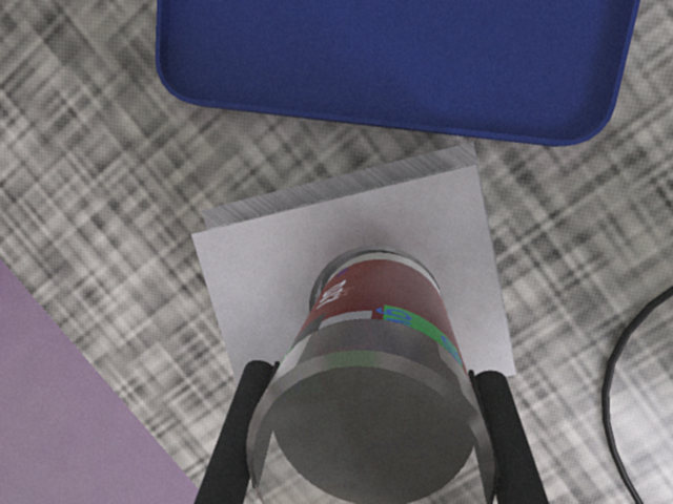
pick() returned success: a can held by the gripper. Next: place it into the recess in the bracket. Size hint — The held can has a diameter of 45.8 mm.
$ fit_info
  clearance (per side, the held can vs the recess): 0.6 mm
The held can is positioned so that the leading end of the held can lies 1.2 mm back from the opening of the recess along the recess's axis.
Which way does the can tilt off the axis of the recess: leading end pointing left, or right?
right
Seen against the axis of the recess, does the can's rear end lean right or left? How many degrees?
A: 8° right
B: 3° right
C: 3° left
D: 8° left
C
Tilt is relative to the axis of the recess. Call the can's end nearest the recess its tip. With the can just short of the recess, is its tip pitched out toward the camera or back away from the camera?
Out toward the camera
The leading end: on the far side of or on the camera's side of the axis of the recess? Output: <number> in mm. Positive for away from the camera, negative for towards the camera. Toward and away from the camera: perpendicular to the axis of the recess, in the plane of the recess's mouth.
-0.6
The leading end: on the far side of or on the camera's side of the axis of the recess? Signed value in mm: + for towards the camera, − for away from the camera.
0.6
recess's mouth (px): (375, 311)
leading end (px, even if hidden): (380, 310)
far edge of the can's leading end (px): (381, 361)
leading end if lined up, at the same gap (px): (375, 312)
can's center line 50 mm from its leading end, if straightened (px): (383, 370)
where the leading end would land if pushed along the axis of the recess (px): (380, 309)
